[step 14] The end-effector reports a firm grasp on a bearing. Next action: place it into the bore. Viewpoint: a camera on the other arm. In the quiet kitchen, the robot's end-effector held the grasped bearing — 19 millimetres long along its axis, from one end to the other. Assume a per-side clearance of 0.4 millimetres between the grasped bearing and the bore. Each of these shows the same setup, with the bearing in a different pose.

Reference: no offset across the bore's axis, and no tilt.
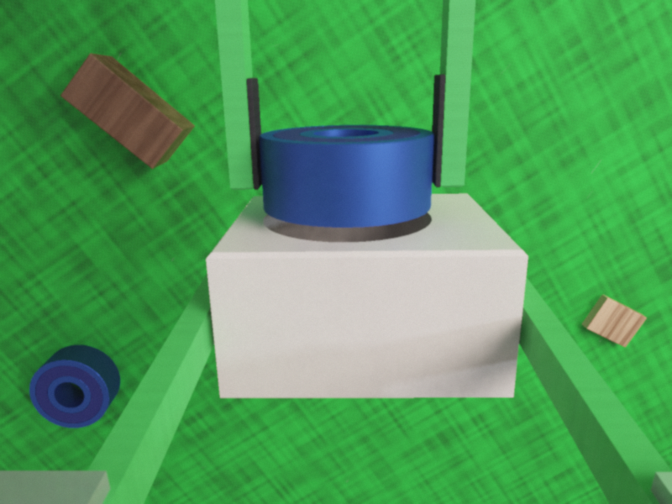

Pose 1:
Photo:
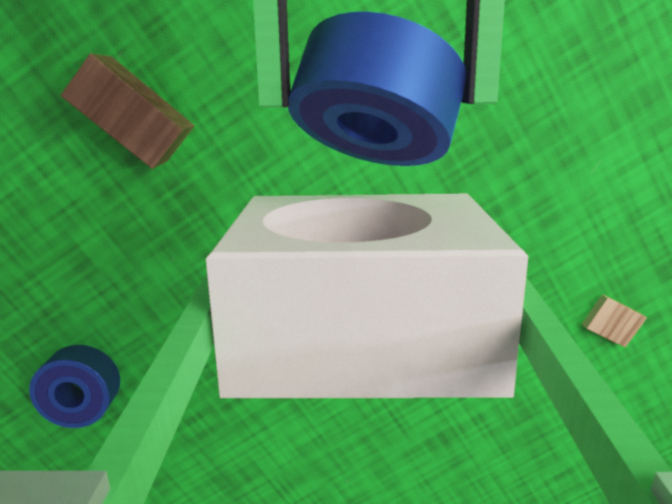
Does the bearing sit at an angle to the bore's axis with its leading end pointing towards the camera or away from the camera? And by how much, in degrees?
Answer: Towards, 32 degrees
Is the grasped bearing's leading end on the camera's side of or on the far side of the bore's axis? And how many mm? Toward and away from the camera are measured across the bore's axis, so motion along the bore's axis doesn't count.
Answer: Far side, 5.7 mm
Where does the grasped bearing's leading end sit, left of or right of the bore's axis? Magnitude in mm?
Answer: Right, 5.6 mm
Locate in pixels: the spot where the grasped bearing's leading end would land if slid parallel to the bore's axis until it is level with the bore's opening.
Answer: (367, 211)

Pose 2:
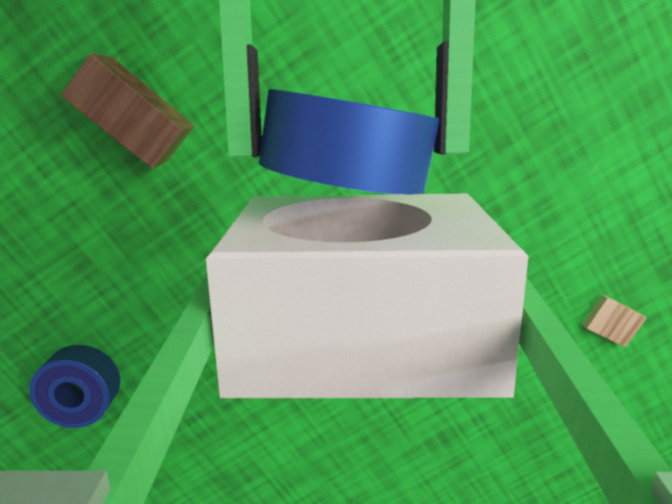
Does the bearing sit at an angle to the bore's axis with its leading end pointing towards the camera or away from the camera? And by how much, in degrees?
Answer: Towards, 4 degrees
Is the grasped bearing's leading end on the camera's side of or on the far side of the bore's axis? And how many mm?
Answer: Far side, 1.9 mm
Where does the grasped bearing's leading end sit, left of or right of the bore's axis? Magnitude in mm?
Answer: Left, 1.3 mm
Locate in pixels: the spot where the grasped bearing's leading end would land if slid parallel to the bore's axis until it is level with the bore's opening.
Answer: (342, 215)
